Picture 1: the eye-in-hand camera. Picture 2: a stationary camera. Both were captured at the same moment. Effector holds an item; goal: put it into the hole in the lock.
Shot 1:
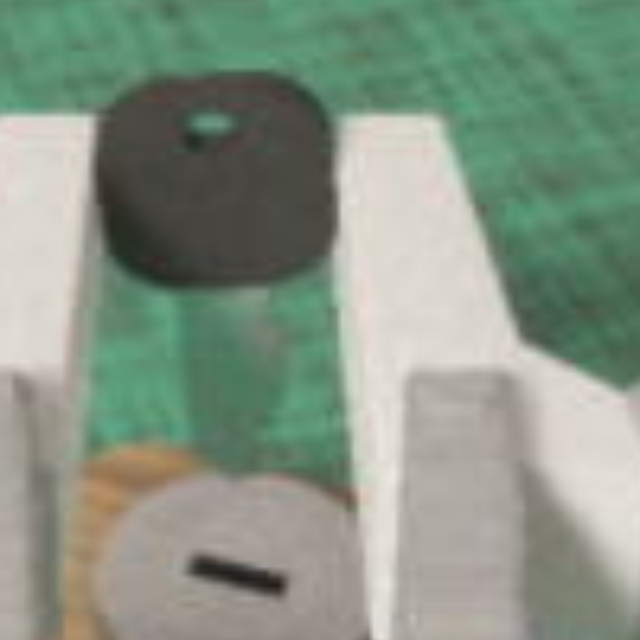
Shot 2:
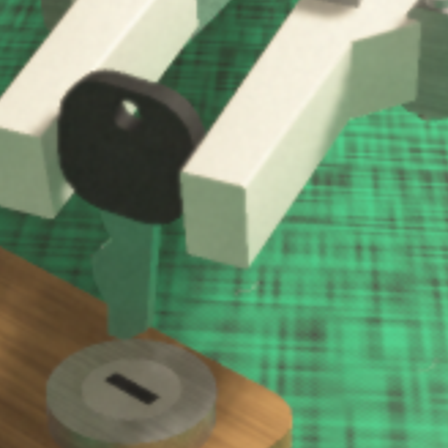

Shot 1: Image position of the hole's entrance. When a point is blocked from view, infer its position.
[238, 575]

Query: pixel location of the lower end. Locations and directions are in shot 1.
[246, 468]

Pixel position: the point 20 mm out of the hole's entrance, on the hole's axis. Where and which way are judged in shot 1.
[240, 412]

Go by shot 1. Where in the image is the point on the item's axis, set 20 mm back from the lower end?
[228, 289]

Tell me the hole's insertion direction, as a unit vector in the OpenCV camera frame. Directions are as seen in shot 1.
[0.00, 0.84, 0.55]

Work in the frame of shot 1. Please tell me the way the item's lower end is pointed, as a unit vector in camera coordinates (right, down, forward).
[0.08, 0.85, 0.52]

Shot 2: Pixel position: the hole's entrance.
[131, 388]

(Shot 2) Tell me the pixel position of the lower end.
[120, 332]

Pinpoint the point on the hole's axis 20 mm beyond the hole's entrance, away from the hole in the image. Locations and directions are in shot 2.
[129, 277]

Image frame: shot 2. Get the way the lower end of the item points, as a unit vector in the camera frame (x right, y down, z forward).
[-0.14, 0.75, 0.64]

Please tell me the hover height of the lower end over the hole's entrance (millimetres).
11.5

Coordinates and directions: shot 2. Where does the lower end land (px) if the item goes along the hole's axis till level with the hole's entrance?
[122, 395]

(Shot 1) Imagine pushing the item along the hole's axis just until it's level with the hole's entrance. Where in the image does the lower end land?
[245, 559]

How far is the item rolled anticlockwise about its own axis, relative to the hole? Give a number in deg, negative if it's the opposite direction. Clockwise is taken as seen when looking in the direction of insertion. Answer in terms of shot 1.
17.7

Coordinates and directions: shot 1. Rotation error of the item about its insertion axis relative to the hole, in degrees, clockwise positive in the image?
-17.7

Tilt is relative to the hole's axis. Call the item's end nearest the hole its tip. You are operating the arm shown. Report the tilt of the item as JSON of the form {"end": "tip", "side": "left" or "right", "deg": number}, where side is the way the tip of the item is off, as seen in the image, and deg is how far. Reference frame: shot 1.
{"end": "tip", "side": "right", "deg": 4.9}

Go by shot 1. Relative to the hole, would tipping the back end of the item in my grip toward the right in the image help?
Yes

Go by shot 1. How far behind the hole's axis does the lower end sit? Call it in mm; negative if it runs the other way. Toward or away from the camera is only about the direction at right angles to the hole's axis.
2.0

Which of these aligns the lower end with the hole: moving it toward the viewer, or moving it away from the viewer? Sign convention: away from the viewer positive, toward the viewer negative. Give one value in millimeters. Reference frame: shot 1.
-2.0

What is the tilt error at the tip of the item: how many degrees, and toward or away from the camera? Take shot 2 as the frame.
3.8° away from the camera

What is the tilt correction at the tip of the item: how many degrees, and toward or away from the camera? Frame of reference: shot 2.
3.8° toward the camera
